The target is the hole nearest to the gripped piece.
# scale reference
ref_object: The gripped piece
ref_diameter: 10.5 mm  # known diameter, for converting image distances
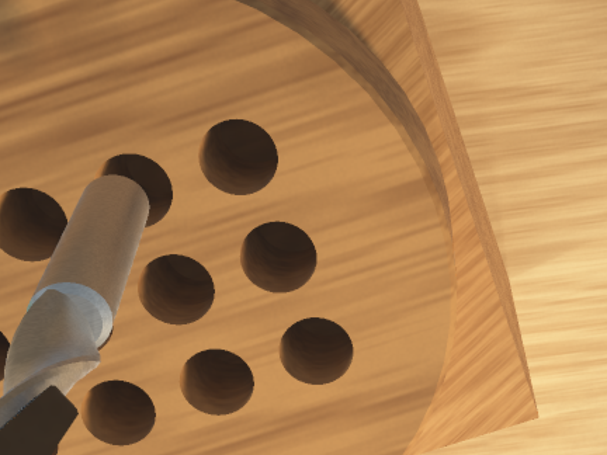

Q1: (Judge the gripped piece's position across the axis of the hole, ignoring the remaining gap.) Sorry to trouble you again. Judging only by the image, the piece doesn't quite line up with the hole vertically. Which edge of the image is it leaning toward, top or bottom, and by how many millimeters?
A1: Top, 2.6 mm
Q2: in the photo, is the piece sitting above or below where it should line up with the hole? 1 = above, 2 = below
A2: 1
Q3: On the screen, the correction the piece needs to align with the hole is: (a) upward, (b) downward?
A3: (b) downward
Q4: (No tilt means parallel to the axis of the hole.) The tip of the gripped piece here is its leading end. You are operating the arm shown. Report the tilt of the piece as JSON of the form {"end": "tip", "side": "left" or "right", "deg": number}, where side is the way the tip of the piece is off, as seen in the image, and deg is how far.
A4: {"end": "tip", "side": "left", "deg": 6}
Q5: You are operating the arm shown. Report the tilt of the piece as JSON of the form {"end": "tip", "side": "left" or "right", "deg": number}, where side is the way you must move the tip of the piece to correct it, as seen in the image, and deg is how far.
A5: {"end": "tip", "side": "right", "deg": 6}
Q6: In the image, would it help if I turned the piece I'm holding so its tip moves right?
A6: Yes
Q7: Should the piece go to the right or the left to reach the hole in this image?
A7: The left
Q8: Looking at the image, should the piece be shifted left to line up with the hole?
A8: Yes
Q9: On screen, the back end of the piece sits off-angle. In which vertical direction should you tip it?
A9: Up
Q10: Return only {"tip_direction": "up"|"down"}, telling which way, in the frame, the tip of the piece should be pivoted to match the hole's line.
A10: {"tip_direction": "down"}
